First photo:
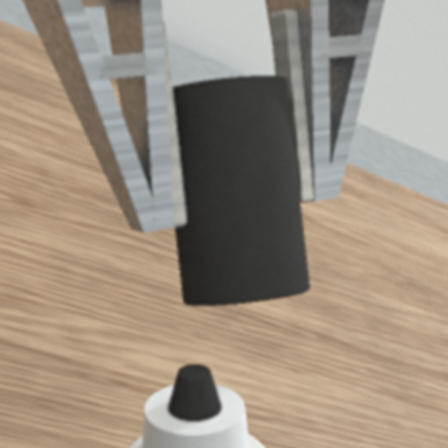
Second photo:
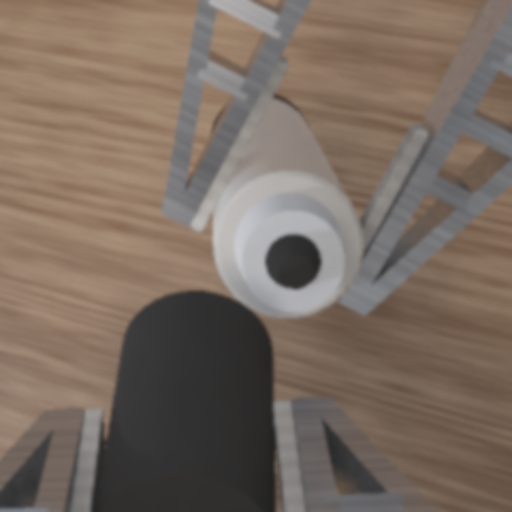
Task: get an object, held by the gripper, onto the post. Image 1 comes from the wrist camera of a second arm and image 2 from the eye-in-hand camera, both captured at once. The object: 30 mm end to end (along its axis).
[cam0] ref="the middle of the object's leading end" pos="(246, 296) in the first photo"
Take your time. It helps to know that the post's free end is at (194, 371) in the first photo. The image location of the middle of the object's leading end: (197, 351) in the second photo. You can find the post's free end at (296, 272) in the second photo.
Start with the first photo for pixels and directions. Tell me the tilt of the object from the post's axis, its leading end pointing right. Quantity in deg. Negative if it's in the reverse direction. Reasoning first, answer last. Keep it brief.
Leading end at (246, 296)
30 mm back along its center line: (223, 88)
If it were straight, that would be at (248, 89)
The difference has a component of 24.1 px left
At about 7.23 px/mm, that's 24.1 / 7.23 = 3.3 mm
Its rear end leans asin(3.3 / 30) = 6° that way, so its leading end points right
So: 6
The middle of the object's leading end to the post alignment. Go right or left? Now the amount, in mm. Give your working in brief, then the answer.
Leading end at (246, 296), post at (194, 371)
Gap along the axis ≈ 4.9 mm
Pushed straight on, it lands at (246, 327)
Its miss has a component of 52.1 px right
Scale that way ≈ 7.25 px/mm
Offset = 52.1 / 7.25 = 7.2 mm
So: left, 7.2 mm
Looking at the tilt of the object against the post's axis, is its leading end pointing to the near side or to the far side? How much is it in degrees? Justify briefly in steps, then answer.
If it were straight, the object would be seen about 66° from end-on
It's seen about 84° from end-on
Its rear end leans 84 - 66 = 18° to the far side, so its leading end points to the near side
So: near side, 18 deg
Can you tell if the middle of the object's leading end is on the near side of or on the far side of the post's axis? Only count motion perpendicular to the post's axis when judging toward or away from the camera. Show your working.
The first photo: leading end at (246, 296), post at (194, 371)
The second photo: leading end at (197, 351), post at (296, 272)
Let g be the gap along the axis, d the offset away from the first photo's camera, and s the offset to the right in the first photo
s ≈ 7.2 mm
In the first photo it looks 10.4 mm out along the axis: 0.88 g + 0.48 d - 0.02 s = 10.4
In the second photo it looks -14.1 mm across the axis (right is positive): -0.67 d - 0.74 s = -14.1
Solving: g = 4.8 mm, d = 13.1 mm
So: far side
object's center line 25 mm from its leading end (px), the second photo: (186, 506)
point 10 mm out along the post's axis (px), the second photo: (302, 295)
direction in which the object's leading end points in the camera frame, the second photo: [0.03, -0.40, 0.91]
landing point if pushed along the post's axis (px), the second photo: (197, 338)
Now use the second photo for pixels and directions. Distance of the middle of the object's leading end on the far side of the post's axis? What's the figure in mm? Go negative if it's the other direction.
7.0
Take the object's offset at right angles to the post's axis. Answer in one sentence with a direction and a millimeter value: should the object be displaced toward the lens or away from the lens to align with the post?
It should be displaced 7.0 mm toward the lens.
